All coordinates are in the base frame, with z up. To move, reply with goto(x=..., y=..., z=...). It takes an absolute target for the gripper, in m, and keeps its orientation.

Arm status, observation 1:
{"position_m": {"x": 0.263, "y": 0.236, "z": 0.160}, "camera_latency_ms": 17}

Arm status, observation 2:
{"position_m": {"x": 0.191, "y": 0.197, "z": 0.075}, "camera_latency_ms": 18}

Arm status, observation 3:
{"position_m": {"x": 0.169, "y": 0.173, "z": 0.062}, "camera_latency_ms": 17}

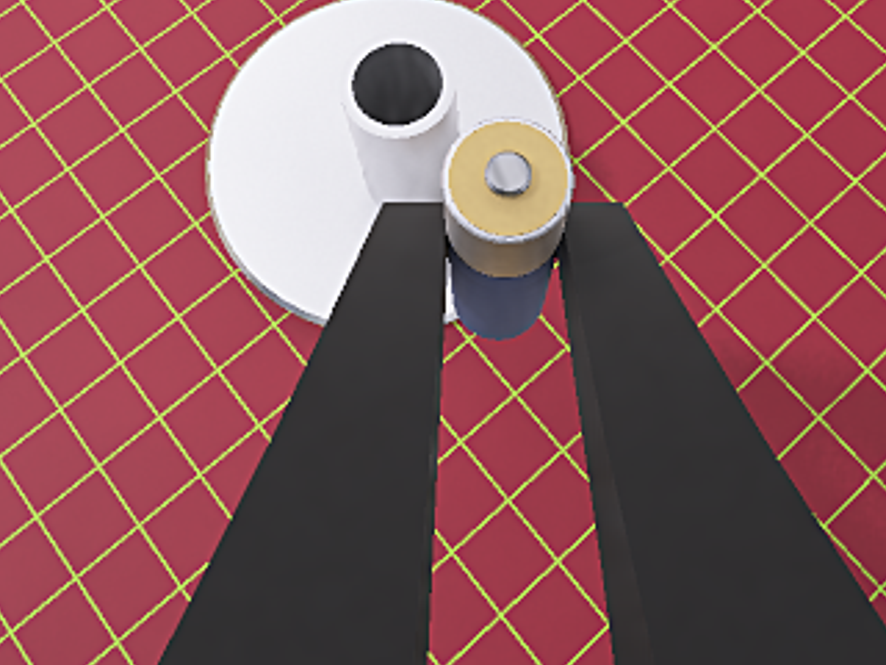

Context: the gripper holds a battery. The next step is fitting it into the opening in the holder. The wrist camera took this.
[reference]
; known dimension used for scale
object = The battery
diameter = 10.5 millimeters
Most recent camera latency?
17 ms

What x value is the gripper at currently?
0.169

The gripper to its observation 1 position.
goto(x=0.263, y=0.236, z=0.160)

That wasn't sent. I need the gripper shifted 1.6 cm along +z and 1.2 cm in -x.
goto(x=0.157, y=0.173, z=0.078)
